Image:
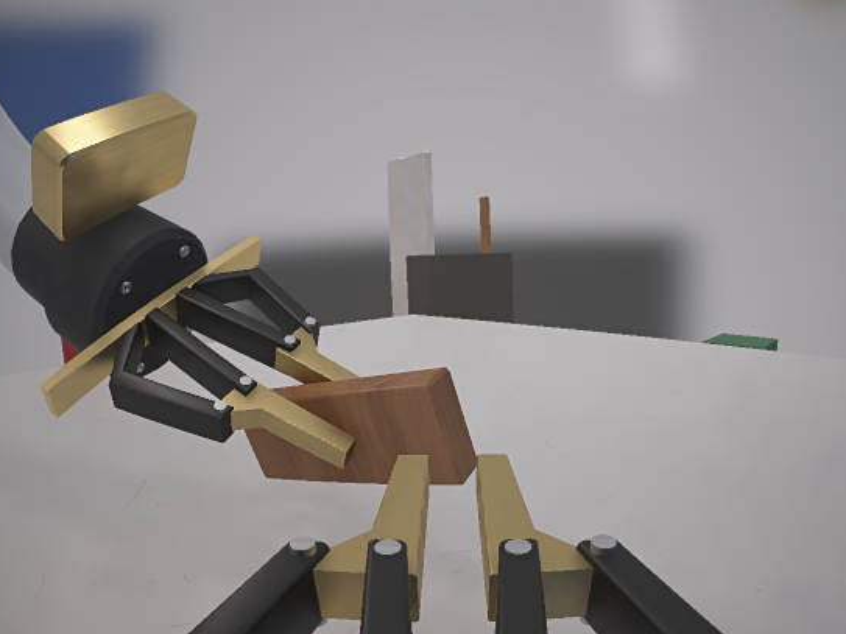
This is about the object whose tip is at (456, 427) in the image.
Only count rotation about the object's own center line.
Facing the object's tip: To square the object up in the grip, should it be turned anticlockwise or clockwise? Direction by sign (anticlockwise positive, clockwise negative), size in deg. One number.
12
